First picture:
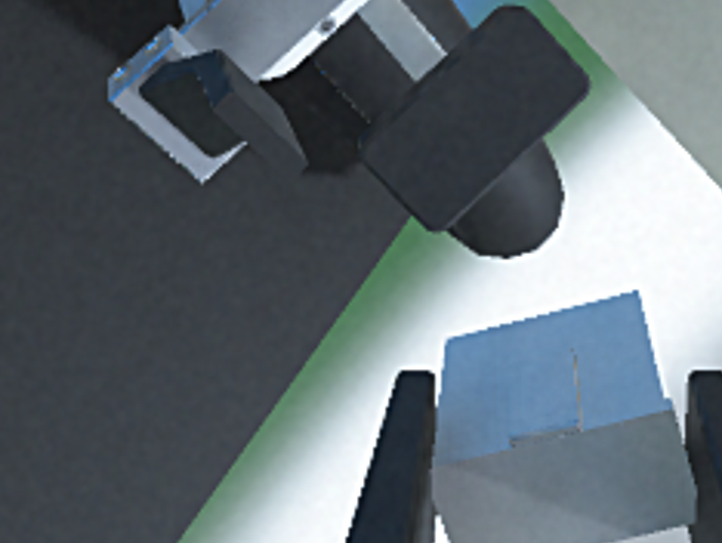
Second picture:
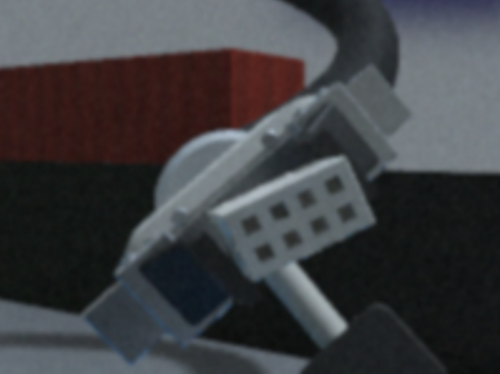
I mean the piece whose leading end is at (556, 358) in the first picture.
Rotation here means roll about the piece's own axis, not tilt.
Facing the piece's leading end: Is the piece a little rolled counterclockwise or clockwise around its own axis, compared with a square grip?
clockwise
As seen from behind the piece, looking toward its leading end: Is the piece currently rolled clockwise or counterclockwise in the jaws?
counterclockwise
